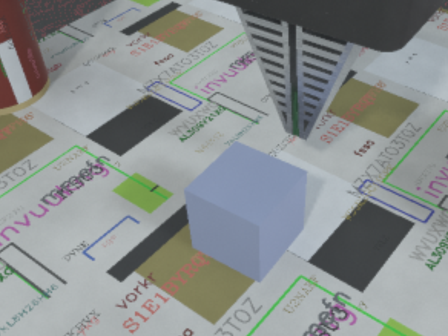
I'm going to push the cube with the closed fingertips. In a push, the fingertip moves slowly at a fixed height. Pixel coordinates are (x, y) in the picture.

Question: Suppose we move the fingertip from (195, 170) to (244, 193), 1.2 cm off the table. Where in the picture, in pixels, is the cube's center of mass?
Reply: (247, 210)

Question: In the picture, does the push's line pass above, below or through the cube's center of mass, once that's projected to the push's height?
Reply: Above it

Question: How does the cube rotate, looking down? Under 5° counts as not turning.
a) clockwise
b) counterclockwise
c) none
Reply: a
